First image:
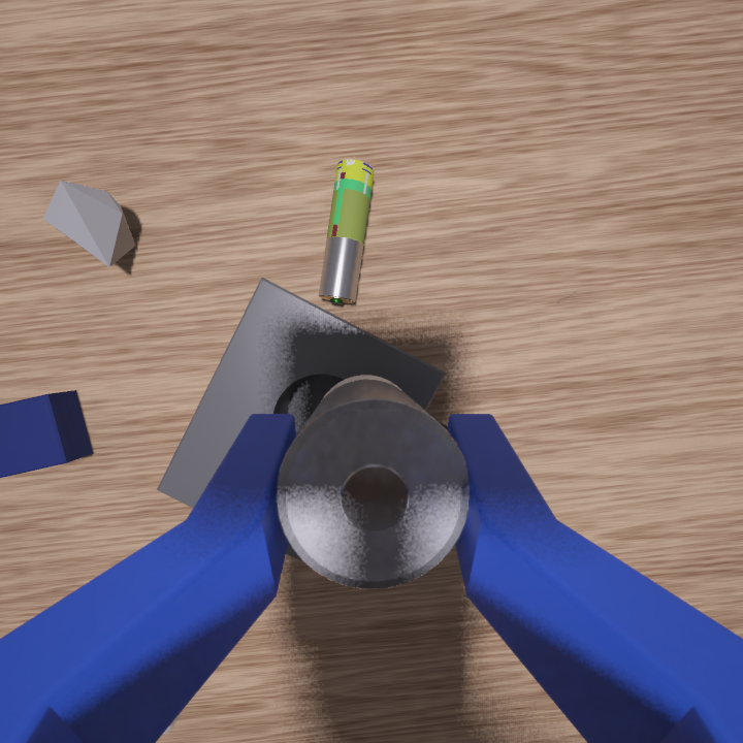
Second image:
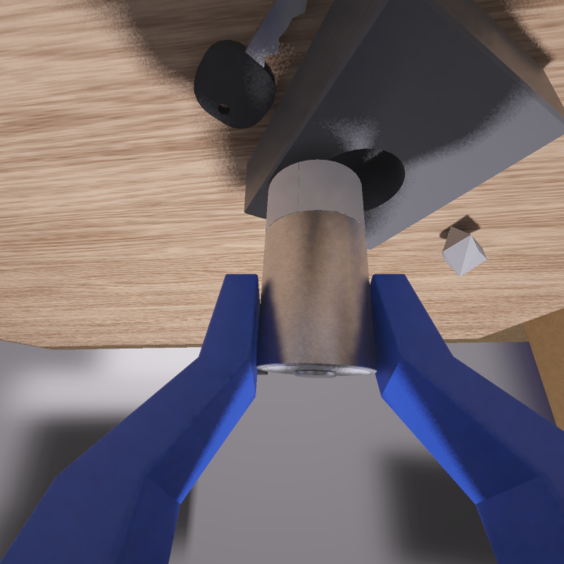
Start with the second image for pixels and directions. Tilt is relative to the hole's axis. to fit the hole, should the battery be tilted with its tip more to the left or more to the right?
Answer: left
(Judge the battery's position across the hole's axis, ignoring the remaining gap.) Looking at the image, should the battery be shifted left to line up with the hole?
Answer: No
